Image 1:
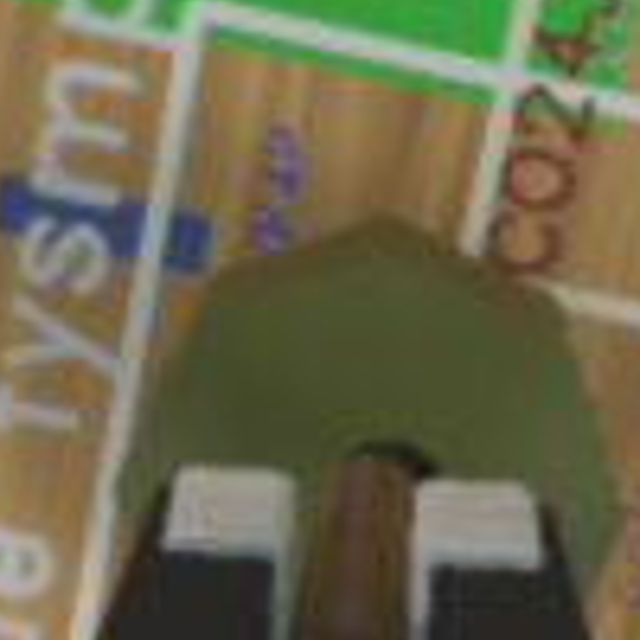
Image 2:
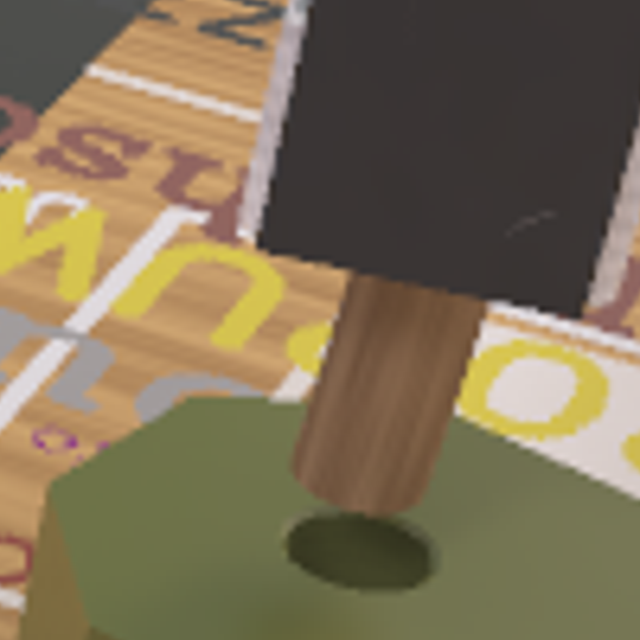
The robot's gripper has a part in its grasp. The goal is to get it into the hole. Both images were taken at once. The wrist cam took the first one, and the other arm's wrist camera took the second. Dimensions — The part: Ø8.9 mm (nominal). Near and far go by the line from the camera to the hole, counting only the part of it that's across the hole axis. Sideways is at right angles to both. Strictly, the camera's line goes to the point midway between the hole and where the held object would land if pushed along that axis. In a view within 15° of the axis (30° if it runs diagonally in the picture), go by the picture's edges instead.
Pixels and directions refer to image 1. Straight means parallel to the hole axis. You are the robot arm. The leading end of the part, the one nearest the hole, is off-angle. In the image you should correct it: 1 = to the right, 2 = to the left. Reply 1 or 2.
2
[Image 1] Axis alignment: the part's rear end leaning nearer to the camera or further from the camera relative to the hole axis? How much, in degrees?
further, 3 degrees
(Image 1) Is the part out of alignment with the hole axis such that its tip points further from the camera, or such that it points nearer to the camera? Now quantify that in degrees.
nearer, 3 degrees
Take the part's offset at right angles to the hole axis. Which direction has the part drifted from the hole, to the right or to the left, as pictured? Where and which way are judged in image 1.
It has drifted to the left.
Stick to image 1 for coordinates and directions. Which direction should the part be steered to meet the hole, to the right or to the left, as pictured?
It should be steered to the right.
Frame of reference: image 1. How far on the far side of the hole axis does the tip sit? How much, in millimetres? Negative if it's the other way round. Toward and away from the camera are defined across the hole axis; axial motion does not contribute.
-1.3
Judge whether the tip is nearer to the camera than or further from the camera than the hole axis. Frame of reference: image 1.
nearer
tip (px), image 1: (369, 505)
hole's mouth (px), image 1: (387, 496)
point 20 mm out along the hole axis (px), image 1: (386, 575)
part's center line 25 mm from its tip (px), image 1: (351, 628)
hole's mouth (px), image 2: (360, 547)
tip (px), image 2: (358, 474)
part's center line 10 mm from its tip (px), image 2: (399, 349)
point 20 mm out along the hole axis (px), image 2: (427, 289)
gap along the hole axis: 6.5 mm
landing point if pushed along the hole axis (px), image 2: (337, 555)
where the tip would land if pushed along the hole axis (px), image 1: (369, 481)
